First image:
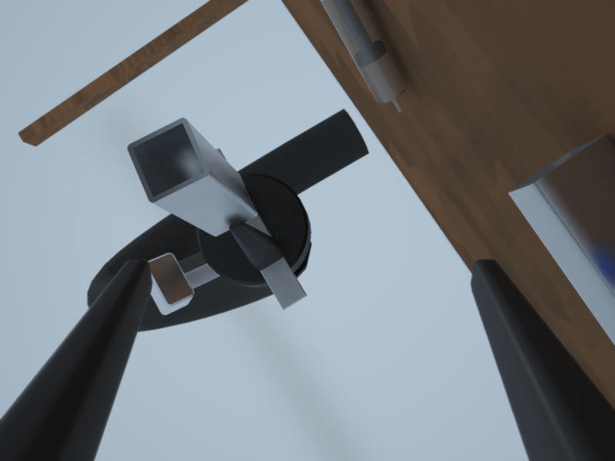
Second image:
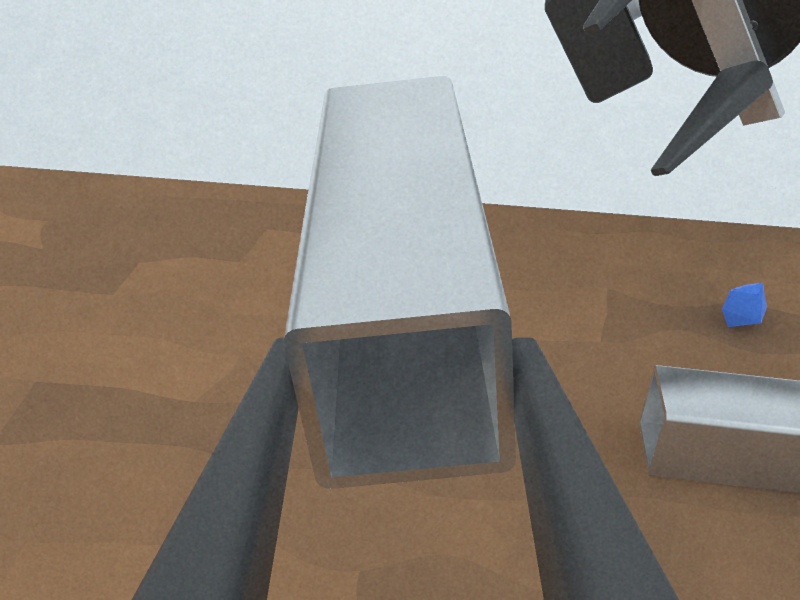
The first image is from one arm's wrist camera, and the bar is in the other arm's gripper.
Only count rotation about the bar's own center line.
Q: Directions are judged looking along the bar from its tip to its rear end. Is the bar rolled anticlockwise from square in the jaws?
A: No
